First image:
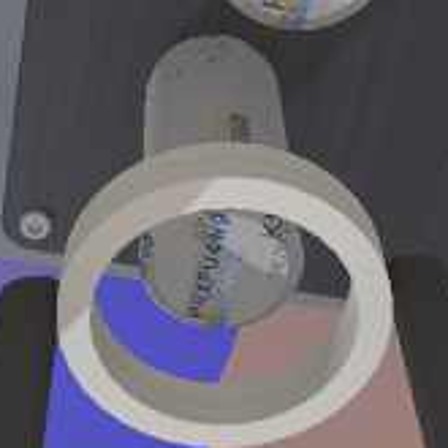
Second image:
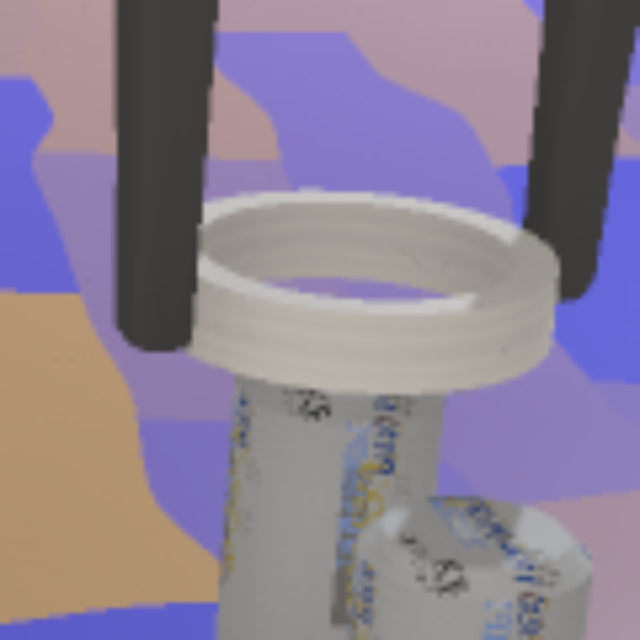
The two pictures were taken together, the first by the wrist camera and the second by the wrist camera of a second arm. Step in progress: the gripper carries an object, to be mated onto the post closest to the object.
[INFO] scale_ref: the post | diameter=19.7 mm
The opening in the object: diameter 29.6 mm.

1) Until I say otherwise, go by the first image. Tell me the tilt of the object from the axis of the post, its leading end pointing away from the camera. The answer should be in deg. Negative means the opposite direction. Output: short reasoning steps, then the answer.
If it were straight, the object would be seen about 35° from end-on
It's seen about 35° from end-on
Its rear end leans 35 - 35 = 0°
So: 0

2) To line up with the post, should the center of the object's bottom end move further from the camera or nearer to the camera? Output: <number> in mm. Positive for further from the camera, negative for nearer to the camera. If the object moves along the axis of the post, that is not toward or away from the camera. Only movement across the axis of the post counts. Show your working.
The first image: leading end at (222, 283), post at (221, 272)
The second image: leading end at (351, 328), post at (341, 366)
Let g be the gap along the axis, d the offset away from the first image's camera, and s the offset to the right in the first image
s ≈ 0.0 mm
In the first image it looks 1.4 mm out along the axis: 0.56 g + 0.83 d = 1.4
In the second image it looks 3.7 mm out along the axis: 0.94 g + 0.28 d - 0.18 s = 3.7
Solving: g = 4.3 mm, d = -1.2 mm
So: 1.2
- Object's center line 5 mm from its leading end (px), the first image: (223, 309)
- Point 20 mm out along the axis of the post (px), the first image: (227, 378)
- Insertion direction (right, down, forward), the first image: [-0.01, -0.61, 0.79]
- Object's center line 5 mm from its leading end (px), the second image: (355, 277)
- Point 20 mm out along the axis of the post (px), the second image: (358, 162)
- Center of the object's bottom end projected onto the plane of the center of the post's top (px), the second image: (347, 371)
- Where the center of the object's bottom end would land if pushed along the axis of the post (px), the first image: (221, 263)
